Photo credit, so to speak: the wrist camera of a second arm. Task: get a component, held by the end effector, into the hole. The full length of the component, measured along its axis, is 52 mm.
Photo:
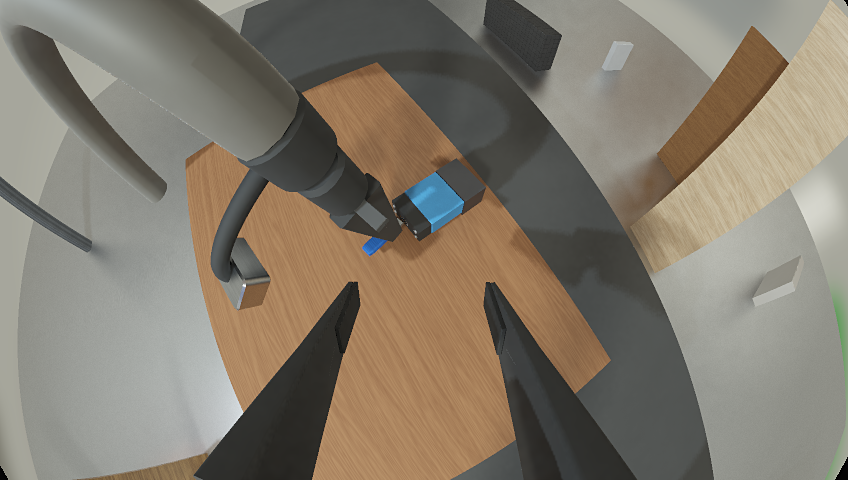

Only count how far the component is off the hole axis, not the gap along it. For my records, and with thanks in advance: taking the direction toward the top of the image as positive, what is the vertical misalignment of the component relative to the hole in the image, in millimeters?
+2.9 mm
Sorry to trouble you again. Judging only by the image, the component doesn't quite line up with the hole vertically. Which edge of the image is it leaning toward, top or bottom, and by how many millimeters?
Top, 2.9 mm
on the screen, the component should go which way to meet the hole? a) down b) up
a
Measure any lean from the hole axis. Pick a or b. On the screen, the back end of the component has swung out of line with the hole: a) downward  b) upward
a
